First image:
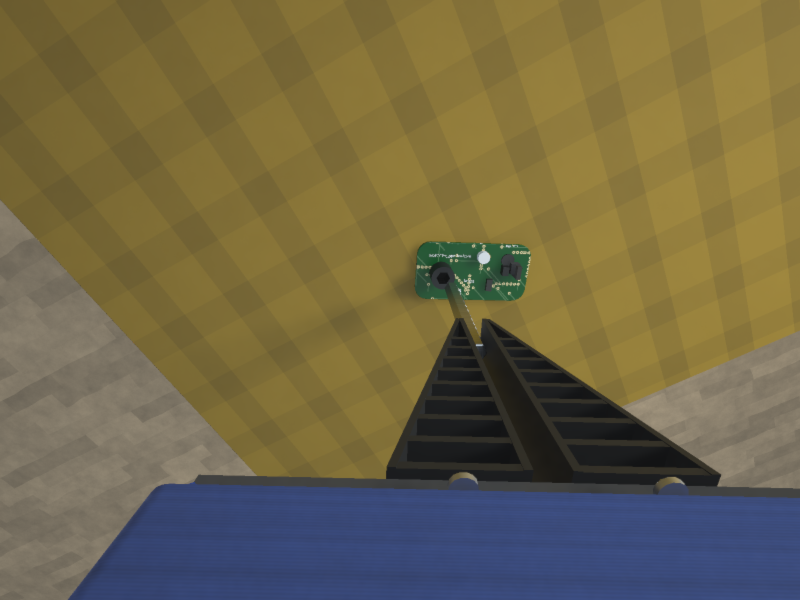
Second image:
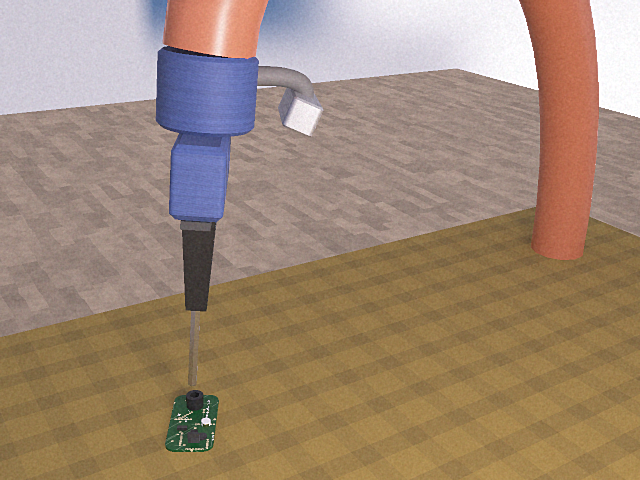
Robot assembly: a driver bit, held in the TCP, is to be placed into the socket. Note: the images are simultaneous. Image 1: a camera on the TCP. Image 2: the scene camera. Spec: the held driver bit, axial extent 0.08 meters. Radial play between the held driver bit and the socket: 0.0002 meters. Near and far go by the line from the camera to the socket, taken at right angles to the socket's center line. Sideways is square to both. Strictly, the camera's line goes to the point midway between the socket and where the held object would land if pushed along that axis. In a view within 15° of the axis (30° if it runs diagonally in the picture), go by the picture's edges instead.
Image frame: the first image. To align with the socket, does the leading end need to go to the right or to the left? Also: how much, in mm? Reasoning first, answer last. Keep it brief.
Leading end at x=451, y=288, socket at x=443, y=278
Gap along the axis ≈ 12.1 mm
Pushed straight in, it lands at x=447, y=280
Its miss has a component of 2.7 px to the right
Scale that way ≈ 1.73 px/mm
Offset = 2.7 / 1.73 = 1.6 mm
Answer: 1.6 mm left
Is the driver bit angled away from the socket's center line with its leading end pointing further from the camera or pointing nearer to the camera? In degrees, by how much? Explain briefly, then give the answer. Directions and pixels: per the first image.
If it were straight, the driver bit would be seen about 24° from end-on
It's seen about 18° from end-on
Its tail end leans 24 - 18 = 6° nearer to the camera, so its leading end points further from the camera
Answer: 6° further
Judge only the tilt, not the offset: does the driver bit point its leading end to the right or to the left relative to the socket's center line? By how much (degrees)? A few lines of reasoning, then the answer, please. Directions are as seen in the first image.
Leading end at x=451, y=288
30 mm back along its center line: x=458, y=306
If it were straight, that would be at x=462, y=310
The difference has a component of 2.0 px to the left
At about 2.09 px/mm, that's 2.0 / 2.09 = 1.0 mm
Its tail end leans asin(1.0 / 30) = 2° that way, so its leading end points to the right
Answer: 2° right
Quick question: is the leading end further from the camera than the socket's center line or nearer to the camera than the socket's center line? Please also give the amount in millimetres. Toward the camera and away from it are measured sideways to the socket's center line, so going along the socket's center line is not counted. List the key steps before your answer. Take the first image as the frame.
The first image: leading end at x=451, y=288, socket at x=443, y=278
The second image: leading end at x=192, y=384, socket at x=194, y=394
Let g be the gap along the axis, d the offset away from the first image's camera, and s the offset to the right in the first image
s ≈ 1.6 mm
In the first image it looks 6.8 mm out along the axis: 0.38 g + 0.93 d - 0.01 s = 6.8
In the second image it looks 8.5 mm out along the axis: 0.82 g - 0.23 d - 0.53 s = 8.5
Solving: g = 12.1 mm, d = 2.4 mm
Answer: 2.4 mm further
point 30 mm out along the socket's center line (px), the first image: x=453, y=298
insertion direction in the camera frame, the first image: [-0.06, -0.39, 0.92]
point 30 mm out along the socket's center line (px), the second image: x=193, y=363
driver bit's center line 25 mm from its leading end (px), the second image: x=193, y=356
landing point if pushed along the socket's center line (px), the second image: x=192, y=396
